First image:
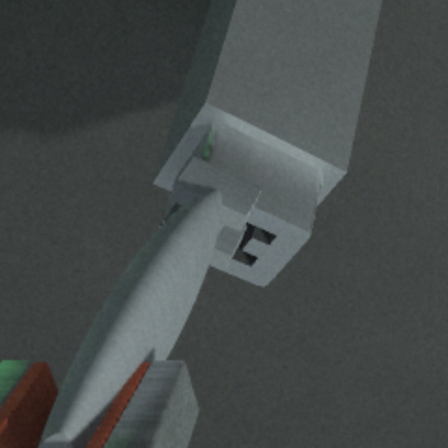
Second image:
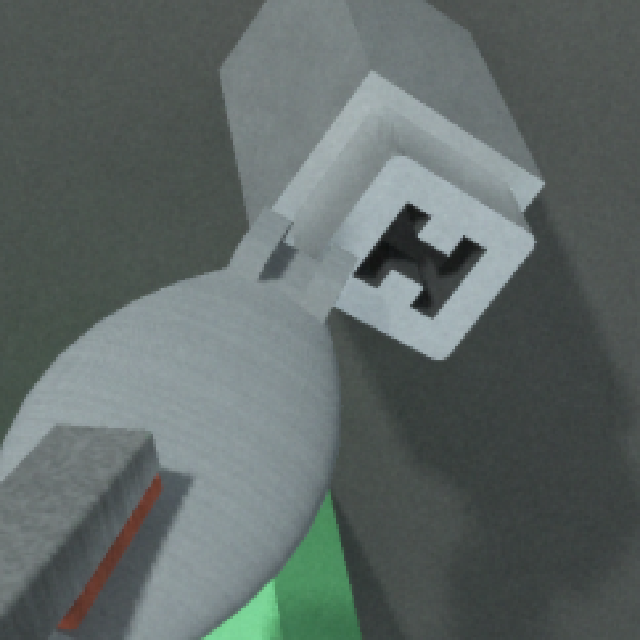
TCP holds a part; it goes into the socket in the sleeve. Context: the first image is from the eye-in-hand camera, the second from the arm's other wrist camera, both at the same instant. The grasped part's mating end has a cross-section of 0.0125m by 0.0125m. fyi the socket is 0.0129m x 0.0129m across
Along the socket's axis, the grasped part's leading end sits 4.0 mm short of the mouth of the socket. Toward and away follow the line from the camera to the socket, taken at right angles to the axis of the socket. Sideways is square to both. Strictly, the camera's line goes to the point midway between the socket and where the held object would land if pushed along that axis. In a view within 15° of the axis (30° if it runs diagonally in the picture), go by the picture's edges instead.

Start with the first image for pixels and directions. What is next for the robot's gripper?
Swing the part's rear end 8 degrees to the right and 20 degrees away from the viewer, pivoting on its leading end. Twist it 10 degrees clockwise, as seen from its rear end. Shift the part 0.0042 m to the right and 0.0160 m away from the viewer. Then push it straight in.
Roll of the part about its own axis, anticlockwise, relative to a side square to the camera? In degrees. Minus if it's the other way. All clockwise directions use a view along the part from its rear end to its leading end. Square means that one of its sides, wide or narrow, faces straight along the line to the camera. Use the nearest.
9
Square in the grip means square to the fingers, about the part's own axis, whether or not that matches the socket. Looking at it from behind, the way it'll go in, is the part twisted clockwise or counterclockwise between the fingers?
clockwise
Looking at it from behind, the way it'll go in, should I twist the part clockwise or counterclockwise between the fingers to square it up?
counterclockwise
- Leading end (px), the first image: [219, 198]
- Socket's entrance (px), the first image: [232, 238]
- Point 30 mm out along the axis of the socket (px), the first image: [199, 365]
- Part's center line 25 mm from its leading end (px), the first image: [175, 268]
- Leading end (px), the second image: [295, 267]
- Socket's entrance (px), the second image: [420, 262]
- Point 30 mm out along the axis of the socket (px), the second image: [461, 380]
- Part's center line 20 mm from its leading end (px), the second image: [247, 345]
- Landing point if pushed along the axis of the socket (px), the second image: [291, 252]
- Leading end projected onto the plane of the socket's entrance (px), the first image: [223, 181]
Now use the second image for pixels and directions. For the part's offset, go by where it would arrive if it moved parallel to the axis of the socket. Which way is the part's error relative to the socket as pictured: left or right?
Left
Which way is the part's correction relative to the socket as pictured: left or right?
Right
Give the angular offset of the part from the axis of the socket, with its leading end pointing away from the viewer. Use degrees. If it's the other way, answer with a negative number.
5
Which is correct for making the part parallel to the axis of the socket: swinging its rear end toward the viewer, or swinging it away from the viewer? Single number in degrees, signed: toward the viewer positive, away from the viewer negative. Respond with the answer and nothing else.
-5
